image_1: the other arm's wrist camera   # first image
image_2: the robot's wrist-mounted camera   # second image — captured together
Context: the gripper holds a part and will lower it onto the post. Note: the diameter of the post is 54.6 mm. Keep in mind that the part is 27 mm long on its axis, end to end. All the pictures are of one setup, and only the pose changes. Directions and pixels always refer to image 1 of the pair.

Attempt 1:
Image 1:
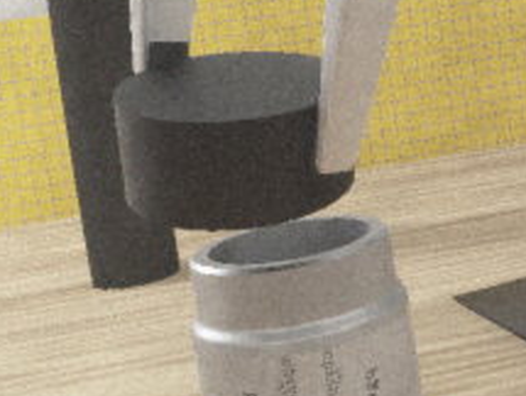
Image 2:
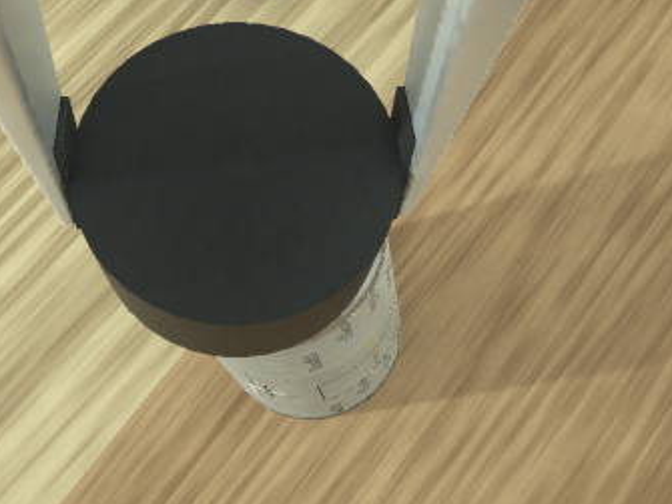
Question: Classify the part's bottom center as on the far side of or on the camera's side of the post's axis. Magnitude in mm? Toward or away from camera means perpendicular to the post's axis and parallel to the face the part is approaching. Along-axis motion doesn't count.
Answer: Camera's side, 9.8 mm
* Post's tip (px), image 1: [289, 239]
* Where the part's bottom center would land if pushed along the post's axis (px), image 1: [254, 254]

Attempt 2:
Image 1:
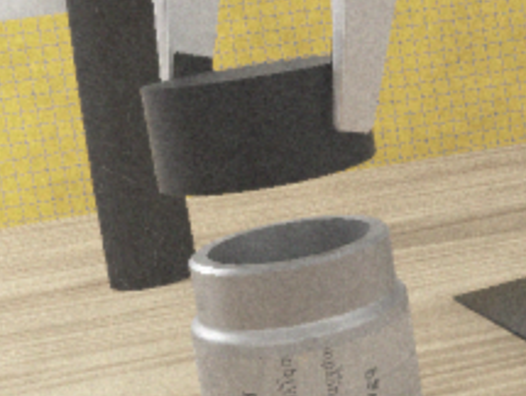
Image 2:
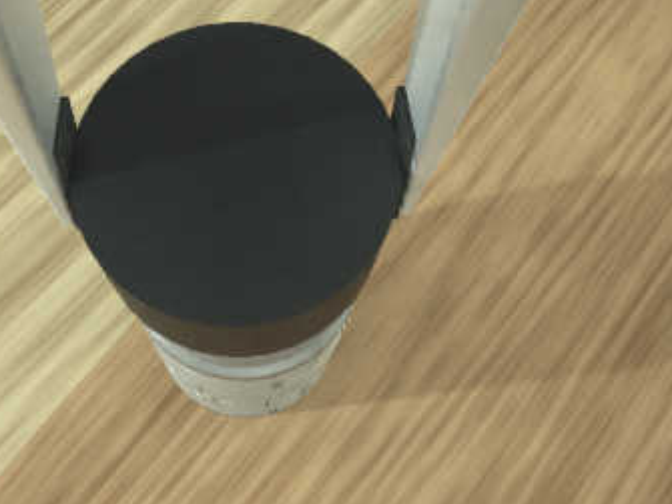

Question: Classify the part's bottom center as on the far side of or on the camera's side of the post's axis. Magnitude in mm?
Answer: Camera's side, 1.6 mm
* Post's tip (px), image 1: [289, 239]
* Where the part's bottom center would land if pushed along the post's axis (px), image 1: [281, 242]

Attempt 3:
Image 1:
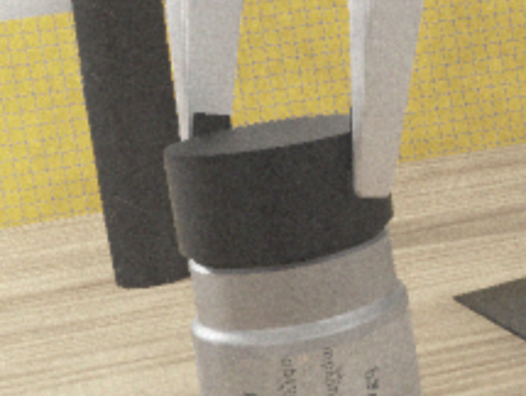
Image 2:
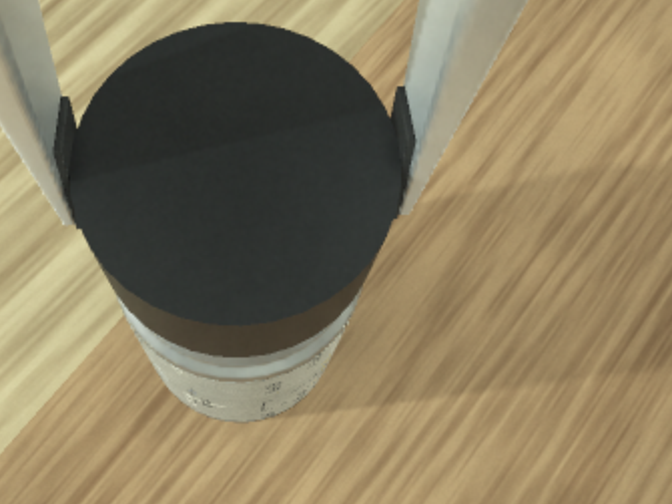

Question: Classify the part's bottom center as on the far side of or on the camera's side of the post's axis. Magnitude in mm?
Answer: 0.0 mm
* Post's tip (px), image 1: [289, 239]
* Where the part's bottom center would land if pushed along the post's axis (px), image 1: [289, 239]

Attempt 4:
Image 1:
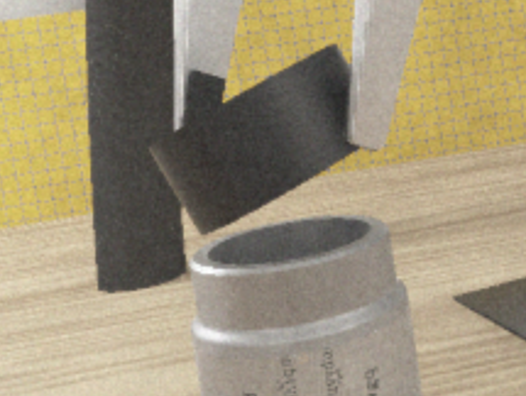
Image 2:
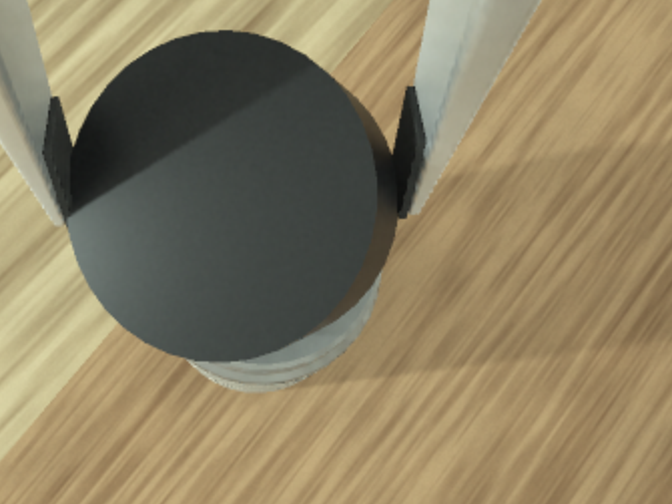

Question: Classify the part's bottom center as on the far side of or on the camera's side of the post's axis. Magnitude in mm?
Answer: Far side, 5.1 mm
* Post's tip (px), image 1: [289, 239]
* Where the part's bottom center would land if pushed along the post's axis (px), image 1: [302, 233]
